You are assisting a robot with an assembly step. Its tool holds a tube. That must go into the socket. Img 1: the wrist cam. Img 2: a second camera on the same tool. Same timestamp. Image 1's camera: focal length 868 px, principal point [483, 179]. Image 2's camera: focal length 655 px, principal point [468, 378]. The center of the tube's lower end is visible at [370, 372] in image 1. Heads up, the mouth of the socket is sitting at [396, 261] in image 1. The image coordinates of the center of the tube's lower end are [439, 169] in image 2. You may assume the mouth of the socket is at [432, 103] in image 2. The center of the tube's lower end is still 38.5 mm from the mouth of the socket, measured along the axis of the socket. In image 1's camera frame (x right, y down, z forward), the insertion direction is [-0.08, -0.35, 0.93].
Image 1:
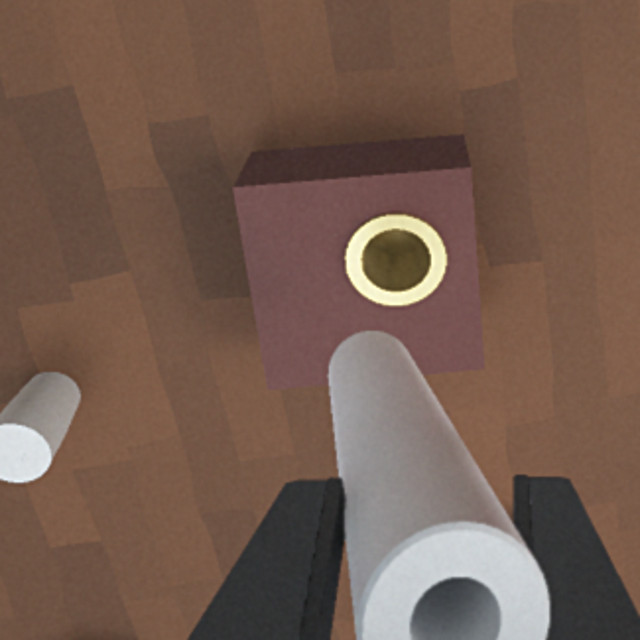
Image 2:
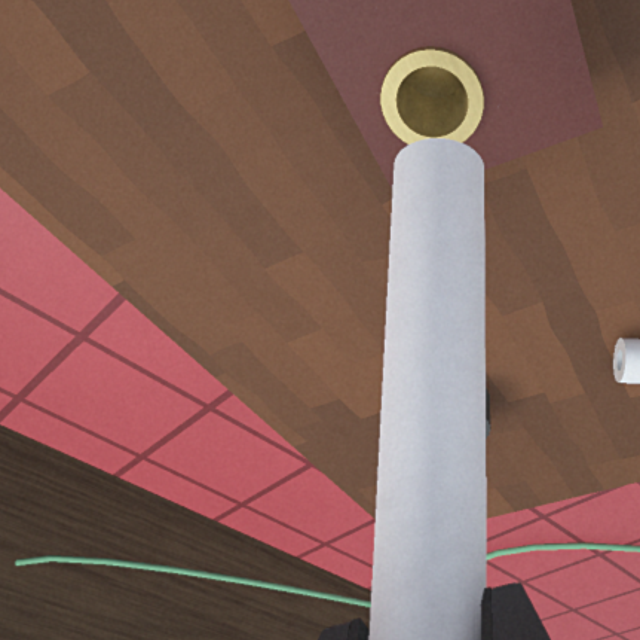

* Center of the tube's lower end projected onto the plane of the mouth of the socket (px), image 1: [376, 280]
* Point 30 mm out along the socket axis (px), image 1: [394, 326]
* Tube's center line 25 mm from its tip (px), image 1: [381, 404]
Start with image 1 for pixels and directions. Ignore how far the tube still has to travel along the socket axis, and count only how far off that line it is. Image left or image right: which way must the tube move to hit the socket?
Image right
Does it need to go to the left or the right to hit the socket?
right
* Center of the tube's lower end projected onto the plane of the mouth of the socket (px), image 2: [444, 75]
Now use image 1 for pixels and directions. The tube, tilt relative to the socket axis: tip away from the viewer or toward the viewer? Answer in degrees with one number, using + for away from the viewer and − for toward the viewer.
+21
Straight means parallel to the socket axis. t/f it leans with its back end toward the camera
true
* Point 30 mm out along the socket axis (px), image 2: [426, 174]
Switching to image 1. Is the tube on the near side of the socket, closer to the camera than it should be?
No
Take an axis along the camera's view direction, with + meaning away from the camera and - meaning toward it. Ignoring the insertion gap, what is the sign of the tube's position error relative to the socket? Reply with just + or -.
+
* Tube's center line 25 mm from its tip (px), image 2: [436, 295]
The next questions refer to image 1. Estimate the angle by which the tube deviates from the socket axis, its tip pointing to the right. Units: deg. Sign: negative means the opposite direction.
-5
